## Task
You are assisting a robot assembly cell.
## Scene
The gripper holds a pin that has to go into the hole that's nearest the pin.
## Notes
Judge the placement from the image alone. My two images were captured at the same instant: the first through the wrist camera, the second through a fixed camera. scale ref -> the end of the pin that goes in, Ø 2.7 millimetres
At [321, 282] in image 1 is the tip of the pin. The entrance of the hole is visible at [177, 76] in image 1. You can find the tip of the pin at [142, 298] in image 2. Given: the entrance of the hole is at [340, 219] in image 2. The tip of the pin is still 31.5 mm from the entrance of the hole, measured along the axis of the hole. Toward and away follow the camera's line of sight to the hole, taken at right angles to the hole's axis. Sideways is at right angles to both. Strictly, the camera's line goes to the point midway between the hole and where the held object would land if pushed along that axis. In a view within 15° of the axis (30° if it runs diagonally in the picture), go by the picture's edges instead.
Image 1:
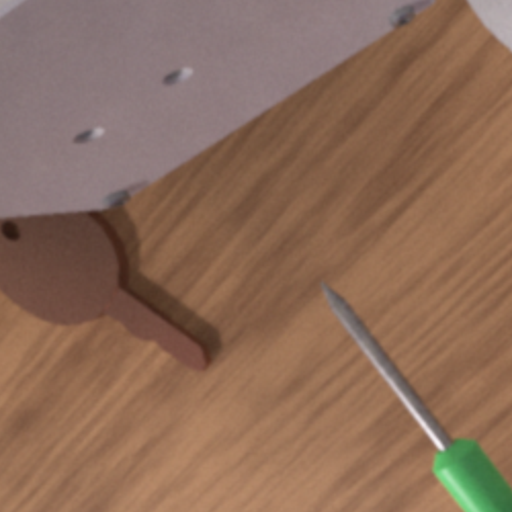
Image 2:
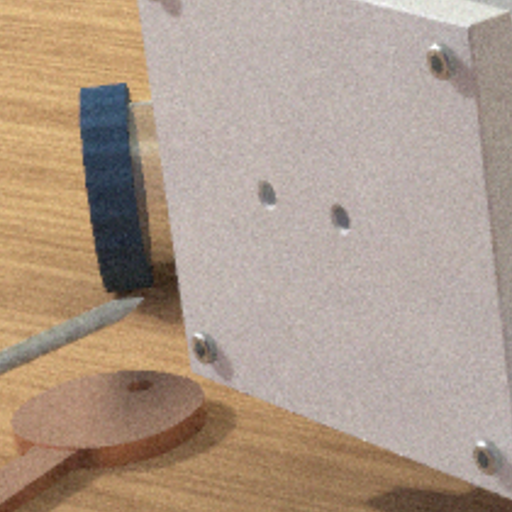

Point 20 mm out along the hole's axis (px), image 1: [270, 212]
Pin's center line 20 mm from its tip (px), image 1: [404, 390]
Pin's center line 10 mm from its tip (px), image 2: [78, 327]
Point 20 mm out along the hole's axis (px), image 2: [215, 266]
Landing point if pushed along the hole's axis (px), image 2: [342, 223]
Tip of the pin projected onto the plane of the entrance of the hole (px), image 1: [181, 75]
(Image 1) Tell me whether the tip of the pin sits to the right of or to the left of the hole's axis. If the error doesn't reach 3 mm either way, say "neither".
neither
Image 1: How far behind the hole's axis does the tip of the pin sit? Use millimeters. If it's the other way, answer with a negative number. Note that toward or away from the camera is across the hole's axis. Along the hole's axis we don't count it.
0.3
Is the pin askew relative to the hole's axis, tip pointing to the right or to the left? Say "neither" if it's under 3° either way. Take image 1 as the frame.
Left
